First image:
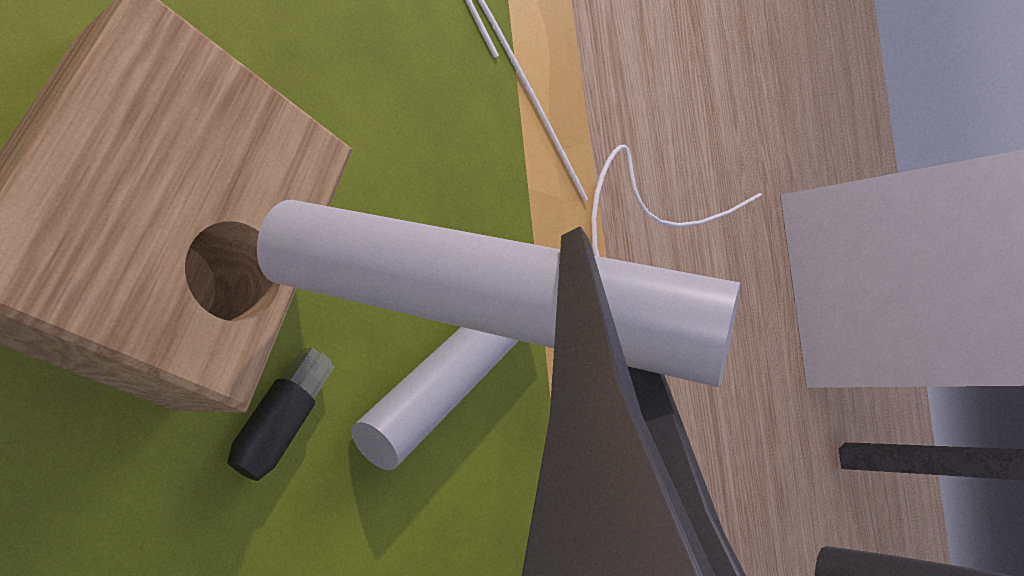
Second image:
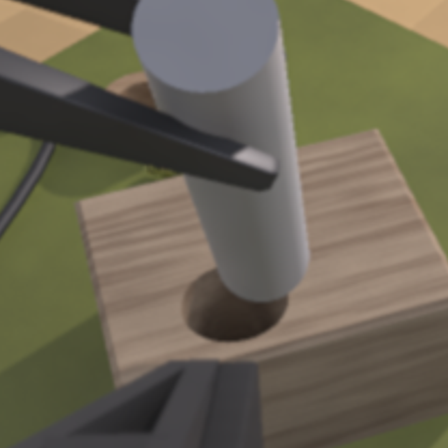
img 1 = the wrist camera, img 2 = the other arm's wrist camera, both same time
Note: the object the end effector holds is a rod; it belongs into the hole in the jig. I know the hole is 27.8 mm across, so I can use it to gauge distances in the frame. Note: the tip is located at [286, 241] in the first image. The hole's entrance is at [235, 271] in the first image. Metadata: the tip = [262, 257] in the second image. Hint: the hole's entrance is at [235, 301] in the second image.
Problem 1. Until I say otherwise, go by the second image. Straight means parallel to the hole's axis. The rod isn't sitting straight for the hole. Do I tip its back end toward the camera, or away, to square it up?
Away
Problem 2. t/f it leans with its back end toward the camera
true
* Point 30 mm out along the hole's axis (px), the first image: [296, 256]
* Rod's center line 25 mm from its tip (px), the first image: [366, 258]
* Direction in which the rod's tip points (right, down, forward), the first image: [-0.92, -0.19, 0.34]
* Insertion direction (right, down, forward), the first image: [-0.75, 0.10, 0.65]
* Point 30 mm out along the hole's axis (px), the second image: [219, 216]
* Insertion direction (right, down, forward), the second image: [0.03, 0.72, 0.70]
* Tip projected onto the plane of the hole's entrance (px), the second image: [269, 300]
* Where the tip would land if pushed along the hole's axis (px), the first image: [255, 250]
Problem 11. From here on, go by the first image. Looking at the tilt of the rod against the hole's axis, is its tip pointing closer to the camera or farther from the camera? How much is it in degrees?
16.4 degrees closer
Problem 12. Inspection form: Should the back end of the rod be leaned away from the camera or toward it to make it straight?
The back end should be leaned 16.4° toward the camera.
